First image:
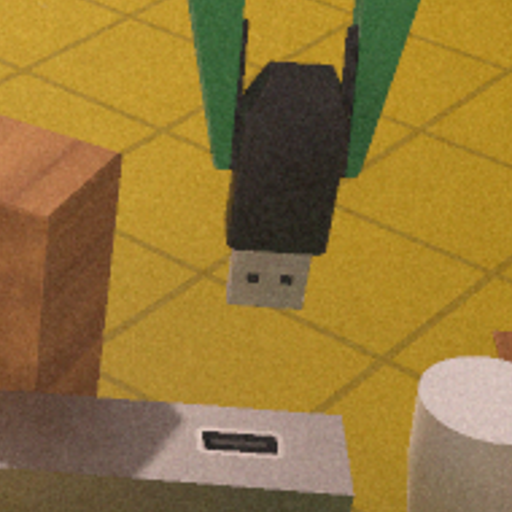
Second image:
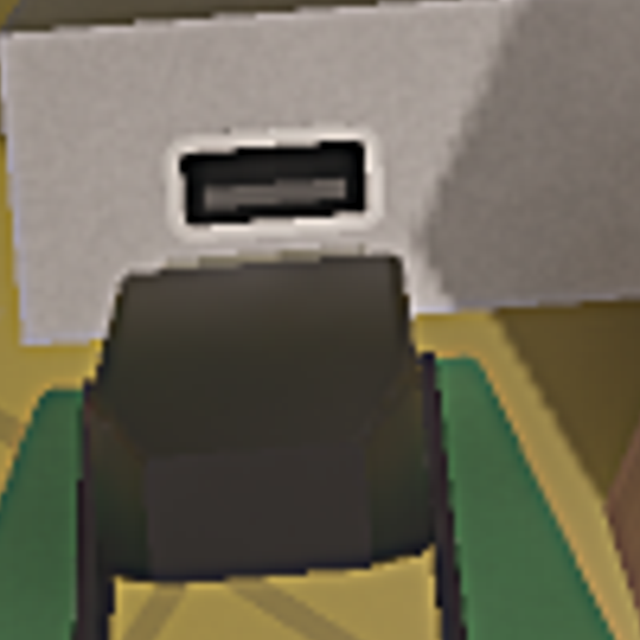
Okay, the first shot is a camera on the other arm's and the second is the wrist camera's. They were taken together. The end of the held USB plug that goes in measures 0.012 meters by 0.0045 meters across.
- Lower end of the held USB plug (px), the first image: (263, 300)
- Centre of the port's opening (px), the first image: (239, 442)
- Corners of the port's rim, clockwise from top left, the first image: (202, 430), (276, 436), (278, 455), (203, 449)
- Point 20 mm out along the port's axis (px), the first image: (255, 349)
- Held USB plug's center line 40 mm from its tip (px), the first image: (300, 81)
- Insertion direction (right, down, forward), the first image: [0.00, 0.81, 0.59]
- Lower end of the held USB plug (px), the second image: (269, 289)
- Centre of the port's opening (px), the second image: (274, 183)
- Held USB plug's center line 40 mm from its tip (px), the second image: (258, 502)
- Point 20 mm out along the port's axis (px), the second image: (271, 249)
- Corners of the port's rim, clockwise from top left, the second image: (178, 153), (363, 138), (369, 213), (185, 227)
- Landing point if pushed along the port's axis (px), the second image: (274, 183)
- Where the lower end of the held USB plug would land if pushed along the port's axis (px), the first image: (239, 442)
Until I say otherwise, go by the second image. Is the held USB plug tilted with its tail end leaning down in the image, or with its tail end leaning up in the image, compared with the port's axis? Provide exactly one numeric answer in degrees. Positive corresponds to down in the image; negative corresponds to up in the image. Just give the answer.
0
